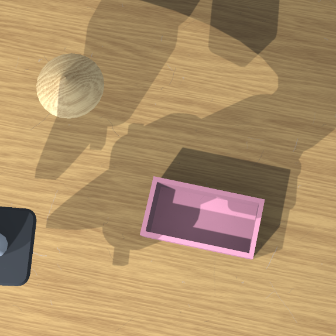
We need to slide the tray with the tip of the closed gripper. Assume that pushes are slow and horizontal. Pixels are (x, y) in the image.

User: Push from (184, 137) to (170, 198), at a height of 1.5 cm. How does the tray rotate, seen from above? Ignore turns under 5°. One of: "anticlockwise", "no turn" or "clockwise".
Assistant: anticlockwise
